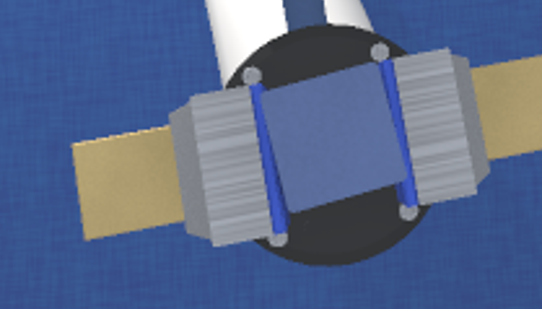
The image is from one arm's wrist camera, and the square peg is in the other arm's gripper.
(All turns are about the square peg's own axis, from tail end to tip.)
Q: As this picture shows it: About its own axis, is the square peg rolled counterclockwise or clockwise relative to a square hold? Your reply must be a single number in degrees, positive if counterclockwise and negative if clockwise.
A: 4.7
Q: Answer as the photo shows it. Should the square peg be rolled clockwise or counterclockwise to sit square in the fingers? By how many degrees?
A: clockwise, 4.7 deg
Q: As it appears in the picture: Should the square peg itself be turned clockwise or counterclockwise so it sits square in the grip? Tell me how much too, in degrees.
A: clockwise, 4.7 deg
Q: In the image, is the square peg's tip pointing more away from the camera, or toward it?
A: toward
